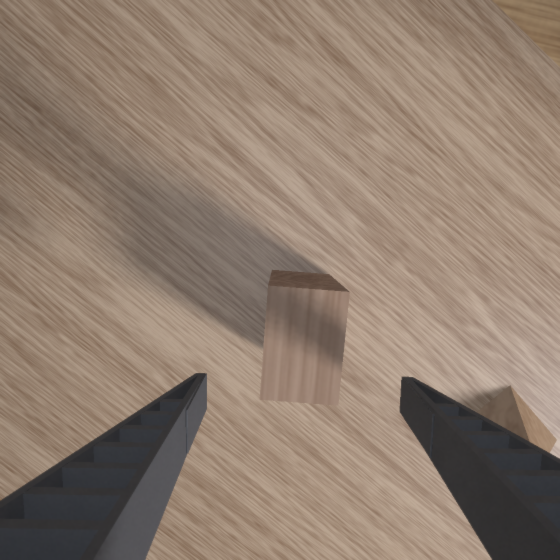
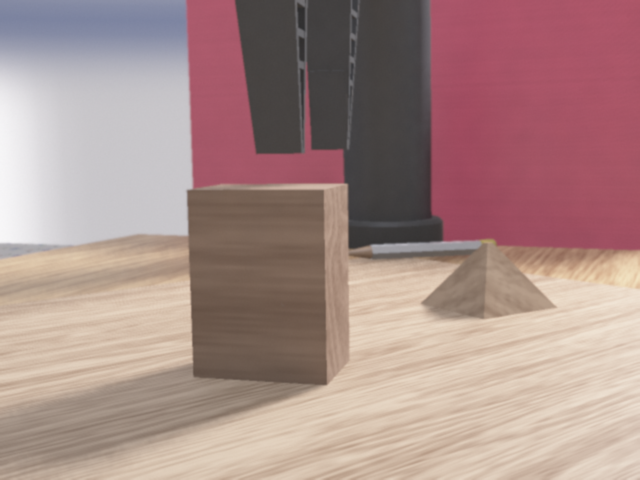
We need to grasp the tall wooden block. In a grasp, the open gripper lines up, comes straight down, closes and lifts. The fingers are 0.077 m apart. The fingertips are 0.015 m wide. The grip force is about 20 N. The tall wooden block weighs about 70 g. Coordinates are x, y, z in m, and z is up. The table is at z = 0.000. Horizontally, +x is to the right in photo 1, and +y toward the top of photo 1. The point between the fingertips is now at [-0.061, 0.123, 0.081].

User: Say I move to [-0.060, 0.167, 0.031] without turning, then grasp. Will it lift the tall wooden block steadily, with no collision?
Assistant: Yes

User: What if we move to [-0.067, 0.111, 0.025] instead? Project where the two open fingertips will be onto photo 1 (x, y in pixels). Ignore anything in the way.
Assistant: [215, 369] and [356, 372]

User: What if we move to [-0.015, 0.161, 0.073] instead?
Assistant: [321, 294] and [511, 297]

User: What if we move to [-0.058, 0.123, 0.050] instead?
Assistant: [224, 364] and [385, 367]

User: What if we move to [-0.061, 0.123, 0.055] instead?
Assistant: [217, 367] and [382, 370]

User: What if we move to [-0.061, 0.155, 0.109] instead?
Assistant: [187, 333] and [431, 337]

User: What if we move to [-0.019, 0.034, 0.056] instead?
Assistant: [306, 545] and [463, 548]

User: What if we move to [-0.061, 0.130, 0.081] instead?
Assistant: [206, 376] and [400, 379]

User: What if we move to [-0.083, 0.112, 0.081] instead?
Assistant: [152, 418] and [343, 422]
